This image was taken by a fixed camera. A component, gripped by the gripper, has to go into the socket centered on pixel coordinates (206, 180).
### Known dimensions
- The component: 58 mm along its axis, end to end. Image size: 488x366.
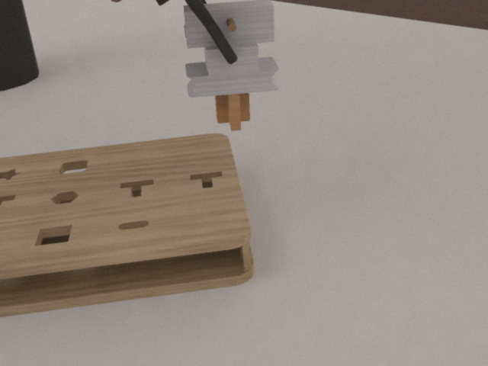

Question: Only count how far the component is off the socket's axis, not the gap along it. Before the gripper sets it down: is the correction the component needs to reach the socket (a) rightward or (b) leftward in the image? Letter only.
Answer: b
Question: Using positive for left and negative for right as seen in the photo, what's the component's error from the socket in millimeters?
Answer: -17 mm
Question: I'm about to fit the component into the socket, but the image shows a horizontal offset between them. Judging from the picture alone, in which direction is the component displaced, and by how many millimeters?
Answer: Right, 17 mm.
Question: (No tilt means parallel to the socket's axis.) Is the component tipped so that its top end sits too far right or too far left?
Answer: right
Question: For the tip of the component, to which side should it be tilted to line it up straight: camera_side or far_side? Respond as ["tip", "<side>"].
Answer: ["tip", "camera_side"]
